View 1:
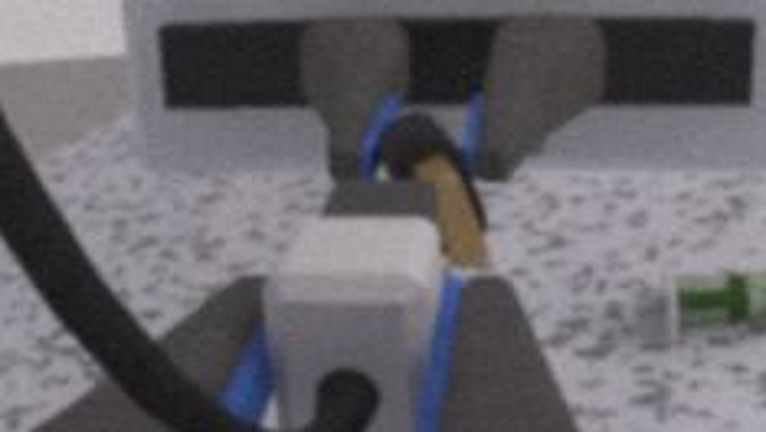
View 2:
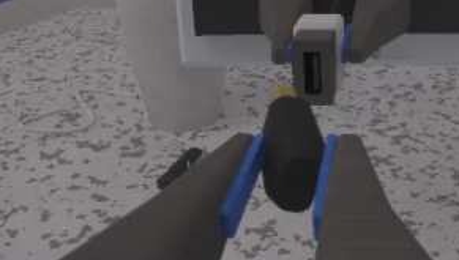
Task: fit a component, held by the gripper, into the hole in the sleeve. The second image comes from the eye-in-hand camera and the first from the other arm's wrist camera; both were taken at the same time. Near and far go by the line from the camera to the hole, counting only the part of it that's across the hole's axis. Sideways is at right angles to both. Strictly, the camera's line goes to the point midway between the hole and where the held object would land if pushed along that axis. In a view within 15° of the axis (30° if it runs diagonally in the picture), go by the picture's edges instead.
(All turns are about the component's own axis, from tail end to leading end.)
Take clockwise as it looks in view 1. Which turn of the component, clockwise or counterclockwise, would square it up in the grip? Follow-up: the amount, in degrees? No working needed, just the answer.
Clockwise, 20°
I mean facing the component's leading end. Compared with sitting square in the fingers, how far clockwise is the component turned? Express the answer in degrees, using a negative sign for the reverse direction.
-20
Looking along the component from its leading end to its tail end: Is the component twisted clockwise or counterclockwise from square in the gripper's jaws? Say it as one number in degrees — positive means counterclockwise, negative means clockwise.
+20
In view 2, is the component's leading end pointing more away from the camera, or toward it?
Away
